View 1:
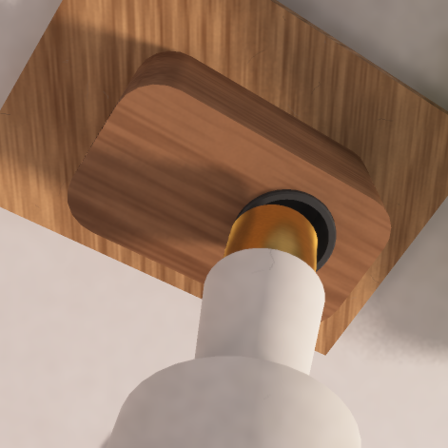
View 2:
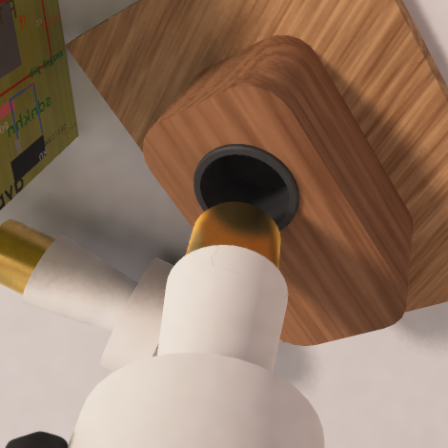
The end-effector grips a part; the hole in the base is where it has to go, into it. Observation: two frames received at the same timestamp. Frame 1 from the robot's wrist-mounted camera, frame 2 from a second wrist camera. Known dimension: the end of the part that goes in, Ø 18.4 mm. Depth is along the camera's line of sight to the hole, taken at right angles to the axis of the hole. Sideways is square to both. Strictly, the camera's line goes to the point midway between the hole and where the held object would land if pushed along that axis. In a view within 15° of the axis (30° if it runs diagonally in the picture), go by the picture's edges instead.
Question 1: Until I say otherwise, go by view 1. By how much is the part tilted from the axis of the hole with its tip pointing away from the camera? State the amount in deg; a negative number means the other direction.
-6
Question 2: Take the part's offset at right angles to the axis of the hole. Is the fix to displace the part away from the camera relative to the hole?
Yes
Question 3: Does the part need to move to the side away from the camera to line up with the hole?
Yes
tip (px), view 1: (273, 239)
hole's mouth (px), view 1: (284, 239)
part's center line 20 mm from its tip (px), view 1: (261, 309)
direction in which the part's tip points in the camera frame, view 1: [0.02, -0.43, 0.90]
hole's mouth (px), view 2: (244, 194)
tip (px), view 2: (236, 236)
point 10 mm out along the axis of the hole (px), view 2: (229, 223)
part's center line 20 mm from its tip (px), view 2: (224, 306)
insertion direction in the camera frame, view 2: [0.22, -0.46, 0.86]
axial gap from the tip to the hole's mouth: 7 mm
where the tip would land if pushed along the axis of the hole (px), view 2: (247, 214)
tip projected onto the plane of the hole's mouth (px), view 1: (272, 221)
